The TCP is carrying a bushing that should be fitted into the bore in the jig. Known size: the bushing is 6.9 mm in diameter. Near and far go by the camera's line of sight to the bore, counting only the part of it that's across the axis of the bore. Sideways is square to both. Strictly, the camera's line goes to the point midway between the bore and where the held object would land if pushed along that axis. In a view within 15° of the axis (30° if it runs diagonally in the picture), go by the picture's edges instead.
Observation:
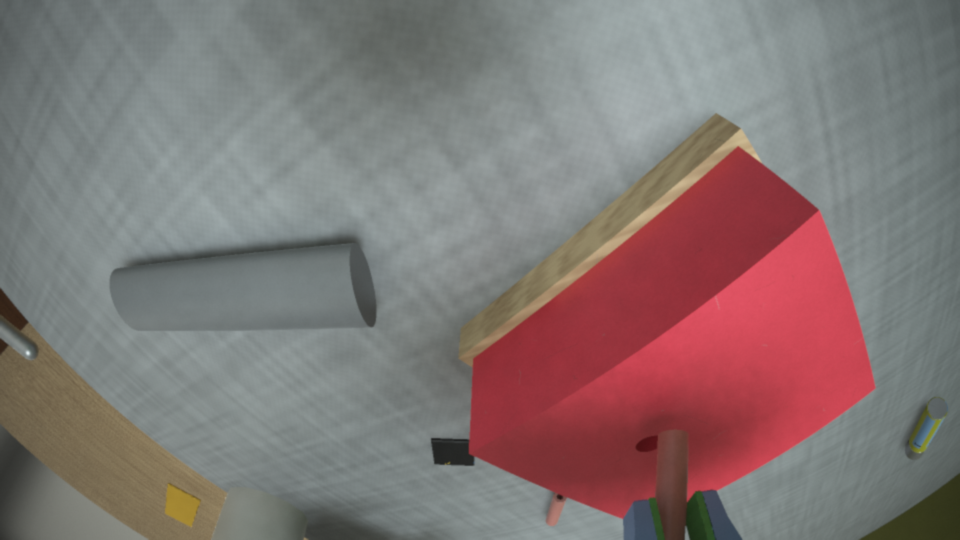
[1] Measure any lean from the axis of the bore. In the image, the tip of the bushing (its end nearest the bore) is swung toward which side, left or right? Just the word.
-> right

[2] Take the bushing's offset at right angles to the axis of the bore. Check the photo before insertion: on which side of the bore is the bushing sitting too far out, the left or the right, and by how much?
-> The right, 6 mm

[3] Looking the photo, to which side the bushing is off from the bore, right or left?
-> Right

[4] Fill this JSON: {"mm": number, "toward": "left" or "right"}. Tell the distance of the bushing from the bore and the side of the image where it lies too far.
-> {"mm": 6, "toward": "right"}

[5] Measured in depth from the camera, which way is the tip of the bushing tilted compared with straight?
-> Toward the camera

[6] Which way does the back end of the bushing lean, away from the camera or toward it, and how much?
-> Away from the camera, 10 degrees.

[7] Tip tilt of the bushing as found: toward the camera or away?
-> As found, the tip is tilted 10° toward the camera.

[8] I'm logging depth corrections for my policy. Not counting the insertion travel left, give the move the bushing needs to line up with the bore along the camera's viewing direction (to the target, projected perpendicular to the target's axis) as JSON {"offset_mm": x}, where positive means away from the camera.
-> {"offset_mm": 10}
